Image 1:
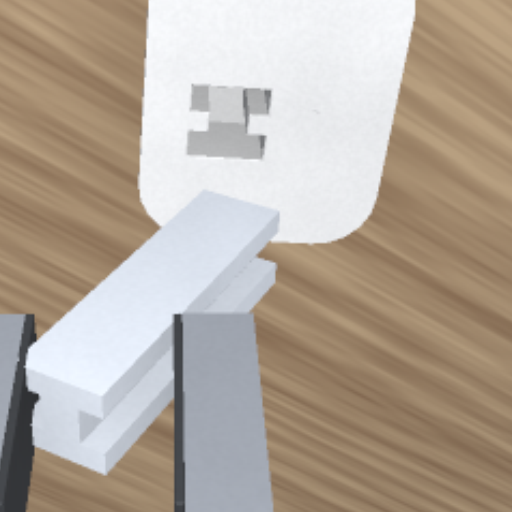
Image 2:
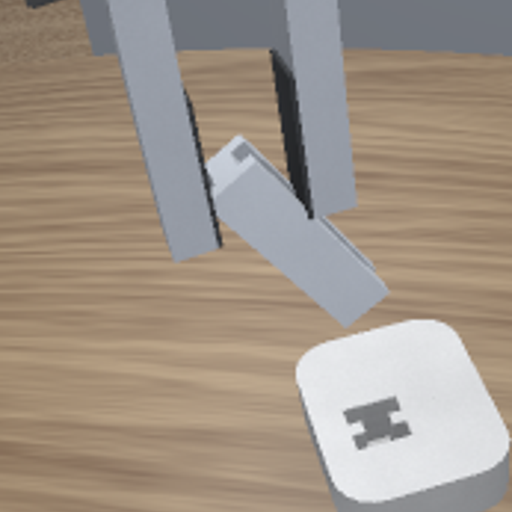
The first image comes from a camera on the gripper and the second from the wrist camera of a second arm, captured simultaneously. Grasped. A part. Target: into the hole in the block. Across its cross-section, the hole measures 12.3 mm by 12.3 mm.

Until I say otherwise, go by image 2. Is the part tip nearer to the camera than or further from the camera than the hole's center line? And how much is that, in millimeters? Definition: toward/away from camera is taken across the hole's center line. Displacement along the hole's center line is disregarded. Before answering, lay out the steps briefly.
Image 2: tip at [358, 294], hole at [377, 422]
Image 1: tip at [239, 236], hole at [228, 123]
Let g be the gap along the axis, d the offset away from image 2's camera, and s the offset to the right in image 2
s ≈ -0.6 mm
In image 2 it looks 25.6 mm out along the axis: 0.68 g + 0.74 d = 25.6
In image 1 it looks 14.7 mm out along the axis: 0.46 g - 0.83 d + 0.33 s = 14.7
Solving: g = 35.7 mm, d = 1.8 mm
Answer: Further, 1.8 mm
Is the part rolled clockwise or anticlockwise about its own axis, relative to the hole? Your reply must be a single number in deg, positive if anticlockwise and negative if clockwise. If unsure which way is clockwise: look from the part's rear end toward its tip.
4
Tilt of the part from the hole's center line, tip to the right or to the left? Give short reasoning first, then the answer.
Tip at [358, 294]
30 mm back along its center line: [265, 207]
If it were straight, that would be at [344, 167]
The difference has a component of 83.0 px to the left
At about 5.72 px/mm, that's 83.0 / 5.72 = 14.5 mm
Its rear end leans asin(14.5 / 30) = 29° that way, so its tip points to the right
Answer: Right
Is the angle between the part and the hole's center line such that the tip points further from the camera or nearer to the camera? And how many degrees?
Further, 8 deg
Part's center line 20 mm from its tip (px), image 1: [163, 313]
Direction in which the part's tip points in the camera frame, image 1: [0.48, -0.52, 0.70]
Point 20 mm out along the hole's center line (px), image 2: [369, 357]
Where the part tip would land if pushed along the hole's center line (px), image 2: [373, 416]
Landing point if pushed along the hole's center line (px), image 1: [228, 113]
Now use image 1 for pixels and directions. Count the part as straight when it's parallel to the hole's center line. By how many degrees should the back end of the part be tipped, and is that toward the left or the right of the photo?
30°, toward the right.
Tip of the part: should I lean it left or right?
Left.
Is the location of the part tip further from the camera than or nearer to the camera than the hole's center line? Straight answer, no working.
Nearer
